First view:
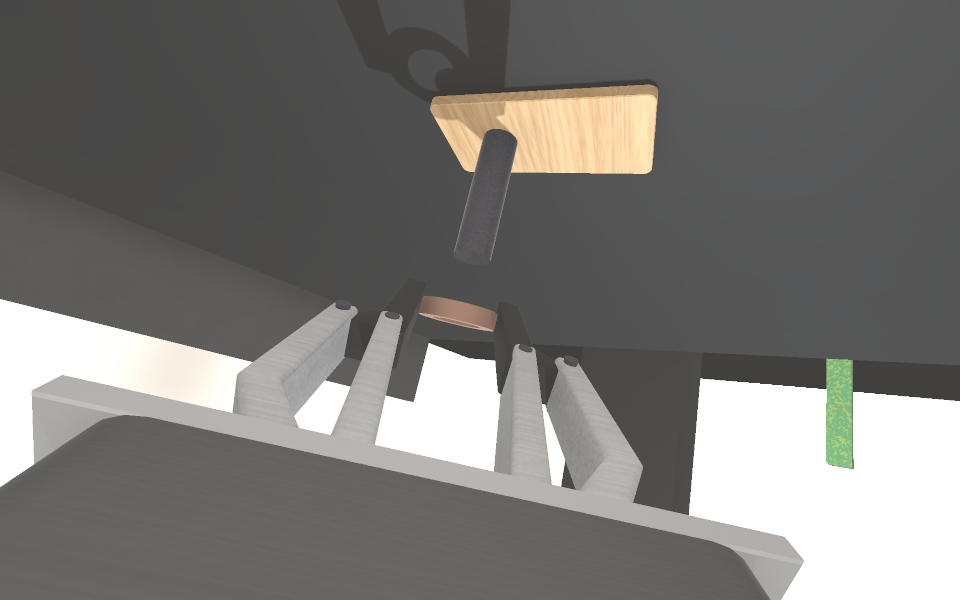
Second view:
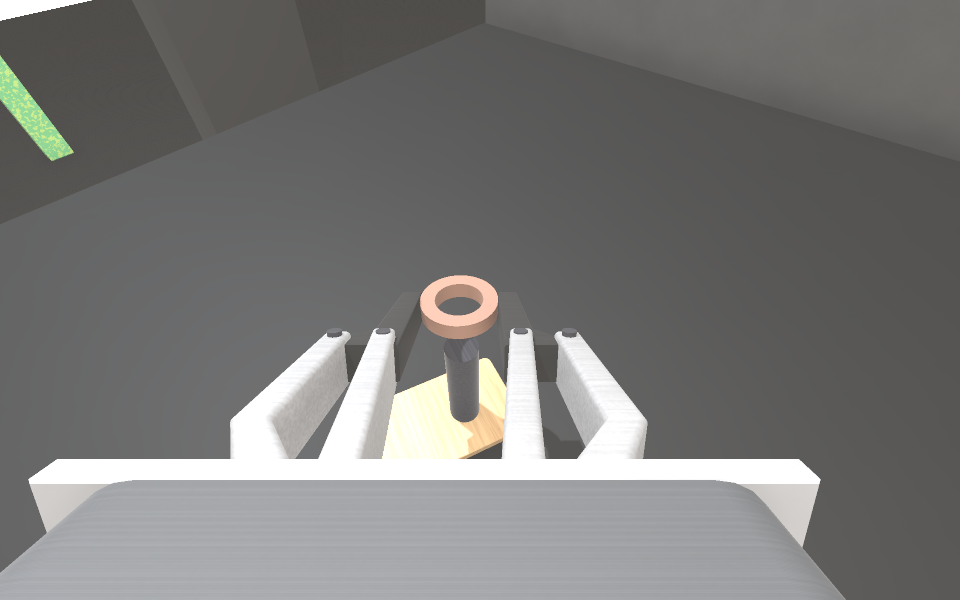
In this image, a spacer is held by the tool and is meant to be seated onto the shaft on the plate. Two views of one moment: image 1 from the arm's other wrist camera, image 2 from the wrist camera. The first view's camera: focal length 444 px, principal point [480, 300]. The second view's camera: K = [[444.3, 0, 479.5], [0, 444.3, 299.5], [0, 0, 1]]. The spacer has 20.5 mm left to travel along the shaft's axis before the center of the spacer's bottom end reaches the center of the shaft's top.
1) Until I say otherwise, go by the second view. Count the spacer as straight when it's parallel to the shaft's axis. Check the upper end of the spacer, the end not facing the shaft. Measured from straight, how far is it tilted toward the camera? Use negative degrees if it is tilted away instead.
-9°
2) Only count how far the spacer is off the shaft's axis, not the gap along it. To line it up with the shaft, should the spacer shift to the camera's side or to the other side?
the camera's side
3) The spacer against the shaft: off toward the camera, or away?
away
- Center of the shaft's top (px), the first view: [471, 258]
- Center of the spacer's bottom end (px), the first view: [460, 305]
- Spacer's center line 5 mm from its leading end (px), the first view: [457, 317]
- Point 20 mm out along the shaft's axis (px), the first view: [461, 302]
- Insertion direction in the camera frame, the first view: [0.22, -0.94, 0.27]
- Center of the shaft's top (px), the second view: [461, 347]
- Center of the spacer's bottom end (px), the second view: [459, 312]
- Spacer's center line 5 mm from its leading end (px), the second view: [459, 303]
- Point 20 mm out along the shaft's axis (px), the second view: [459, 319]
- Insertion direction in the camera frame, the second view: [0.00, 0.65, 0.76]
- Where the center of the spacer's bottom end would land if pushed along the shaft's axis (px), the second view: [461, 340]
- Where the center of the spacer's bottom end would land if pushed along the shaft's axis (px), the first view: [471, 261]
